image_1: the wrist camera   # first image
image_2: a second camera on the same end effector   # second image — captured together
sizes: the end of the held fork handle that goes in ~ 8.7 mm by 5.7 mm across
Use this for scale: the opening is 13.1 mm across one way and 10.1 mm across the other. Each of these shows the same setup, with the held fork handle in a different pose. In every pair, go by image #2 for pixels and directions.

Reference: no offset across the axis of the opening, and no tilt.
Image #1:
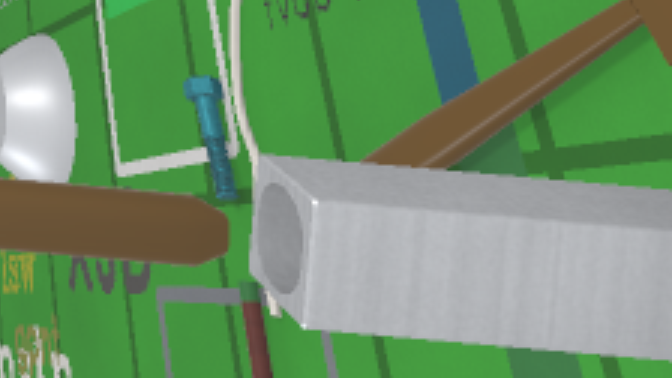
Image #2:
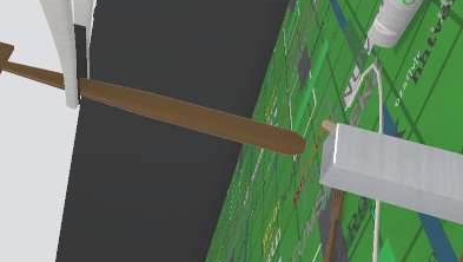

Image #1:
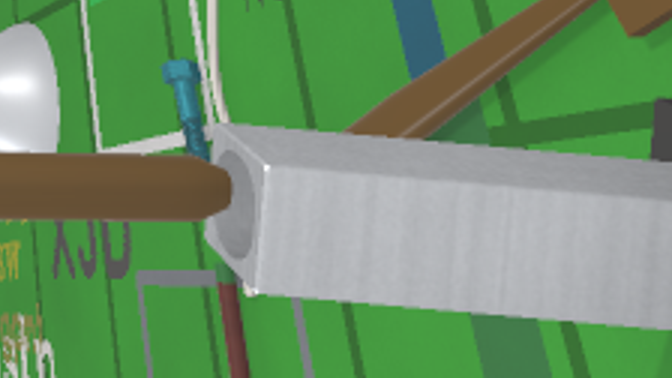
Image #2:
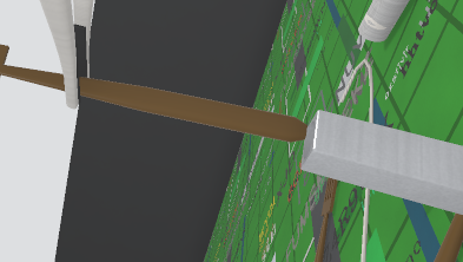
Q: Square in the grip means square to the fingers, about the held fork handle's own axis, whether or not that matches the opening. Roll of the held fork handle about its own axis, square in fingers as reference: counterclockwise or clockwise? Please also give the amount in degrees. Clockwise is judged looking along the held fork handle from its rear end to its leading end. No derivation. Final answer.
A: 17 degrees clockwise
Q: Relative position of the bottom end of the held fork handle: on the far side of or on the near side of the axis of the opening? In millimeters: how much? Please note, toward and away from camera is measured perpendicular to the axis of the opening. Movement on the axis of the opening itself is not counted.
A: 0.9 mm to the far side
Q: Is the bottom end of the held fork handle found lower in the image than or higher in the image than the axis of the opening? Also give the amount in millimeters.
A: 2.0 mm higher
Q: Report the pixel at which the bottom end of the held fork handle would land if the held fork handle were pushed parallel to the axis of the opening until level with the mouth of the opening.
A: [310, 133]

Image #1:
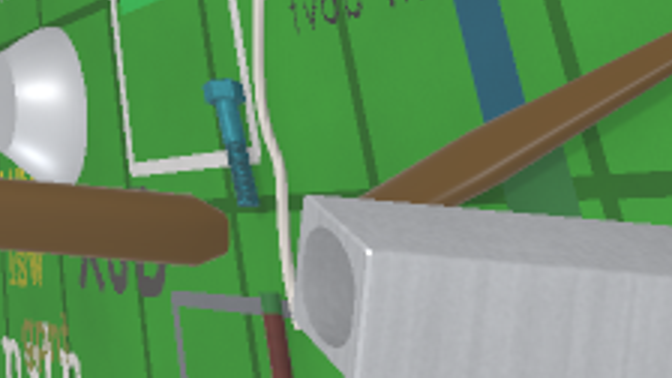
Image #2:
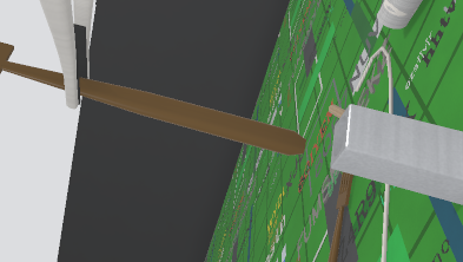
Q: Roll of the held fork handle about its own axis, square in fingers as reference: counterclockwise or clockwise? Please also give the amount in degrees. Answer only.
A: 0 degrees
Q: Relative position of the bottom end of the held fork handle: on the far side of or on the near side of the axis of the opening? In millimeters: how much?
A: 8.8 mm to the far side
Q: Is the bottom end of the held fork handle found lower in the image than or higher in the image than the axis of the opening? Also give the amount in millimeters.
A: 6.0 mm lower
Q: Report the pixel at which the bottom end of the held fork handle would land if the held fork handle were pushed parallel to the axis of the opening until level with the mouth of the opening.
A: [327, 153]

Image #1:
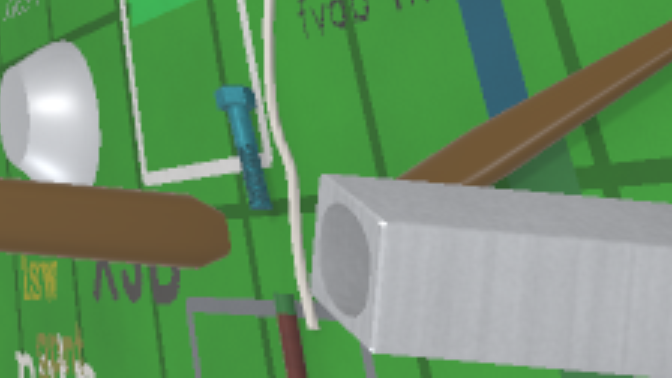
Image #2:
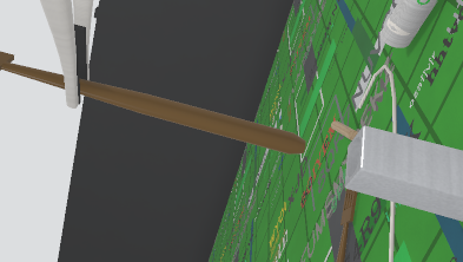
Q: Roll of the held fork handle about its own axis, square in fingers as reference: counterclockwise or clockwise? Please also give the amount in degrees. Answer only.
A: 29 degrees counterclockwise
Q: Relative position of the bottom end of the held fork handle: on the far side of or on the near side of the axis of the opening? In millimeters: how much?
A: 2.6 mm to the far side
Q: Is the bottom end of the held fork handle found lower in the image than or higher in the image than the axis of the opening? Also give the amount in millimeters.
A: 1.1 mm lower
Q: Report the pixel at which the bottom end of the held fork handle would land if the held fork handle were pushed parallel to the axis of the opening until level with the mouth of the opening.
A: [350, 159]

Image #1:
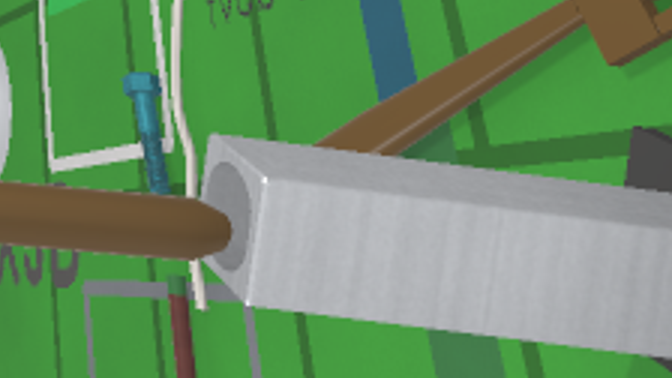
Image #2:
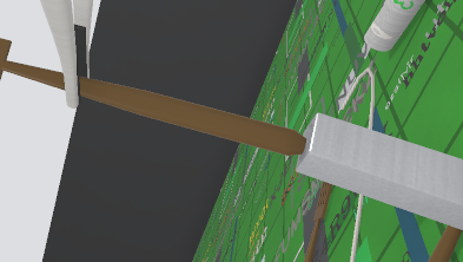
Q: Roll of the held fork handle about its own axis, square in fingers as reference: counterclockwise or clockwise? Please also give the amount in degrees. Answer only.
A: 30 degrees clockwise
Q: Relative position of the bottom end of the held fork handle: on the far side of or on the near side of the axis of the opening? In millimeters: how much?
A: 1.4 mm to the near side
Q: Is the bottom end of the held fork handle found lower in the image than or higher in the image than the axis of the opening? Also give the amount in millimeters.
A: 1.6 mm lower
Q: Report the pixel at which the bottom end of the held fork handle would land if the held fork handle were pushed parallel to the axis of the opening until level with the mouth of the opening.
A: [305, 146]
